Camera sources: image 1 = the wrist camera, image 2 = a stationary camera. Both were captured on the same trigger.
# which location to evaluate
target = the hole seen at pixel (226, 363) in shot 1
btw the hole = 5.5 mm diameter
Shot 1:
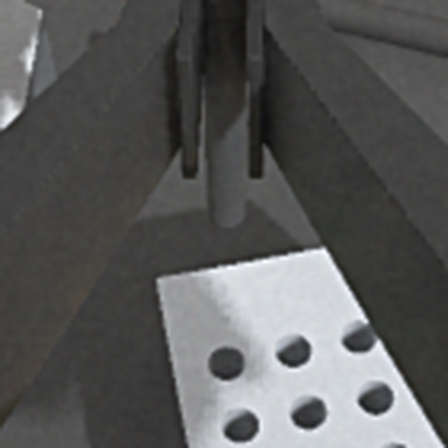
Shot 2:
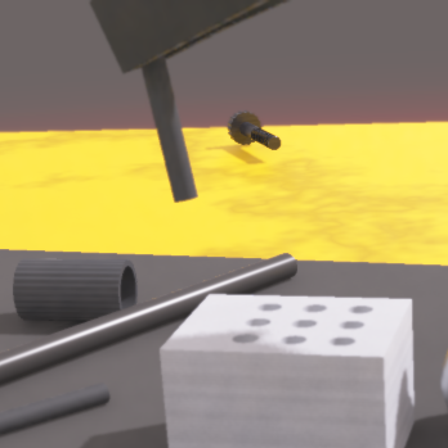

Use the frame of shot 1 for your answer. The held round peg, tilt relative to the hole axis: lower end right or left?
Left
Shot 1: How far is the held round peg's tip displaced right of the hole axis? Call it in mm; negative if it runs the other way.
1.5
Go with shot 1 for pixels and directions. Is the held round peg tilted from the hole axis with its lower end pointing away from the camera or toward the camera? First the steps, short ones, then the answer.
Lower end at (226, 212)
30 mm back along its center line: (225, 51)
If it were straight, that would be at (218, 91)
The difference has a component of 42.0 px away from the camera
At about 7.44 px/mm, that's 42.0 / 7.44 = 5.6 mm
Its top leans asin(5.6 / 30) = 11° that way, so its lower end points toward the camera
Answer: Toward
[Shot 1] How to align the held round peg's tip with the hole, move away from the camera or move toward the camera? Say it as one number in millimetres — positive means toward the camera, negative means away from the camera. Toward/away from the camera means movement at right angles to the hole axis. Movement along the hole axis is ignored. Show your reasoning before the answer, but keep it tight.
Shot 1: lower end at (226, 212), hole at (226, 363)
Shot 2: lower end at (186, 199), hole at (245, 338)
Let g be the gap along the axis, d the offset away from shot 1's camera, and s the offset to the right in shot 1
s ≈ 1.5 mm
In shot 1 it looks 20.0 mm out along the axis: 0.33 g + 0.94 d - 0.01 s = 20.0
In shot 2 it looks 28.4 mm out along the axis: 0.94 g + 0.13 d + 0.31 s = 28.4
Solving: g = 28.1 mm, d = 11.4 mm
Answer: 11.4
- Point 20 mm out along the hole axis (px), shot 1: (222, 315)
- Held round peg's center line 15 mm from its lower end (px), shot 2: (168, 125)
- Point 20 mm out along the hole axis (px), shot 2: (239, 243)
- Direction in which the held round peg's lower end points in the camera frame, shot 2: [0.21, 0.94, 0.27]
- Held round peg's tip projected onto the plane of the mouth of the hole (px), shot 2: (197, 332)
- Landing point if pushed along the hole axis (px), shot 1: (231, 293)
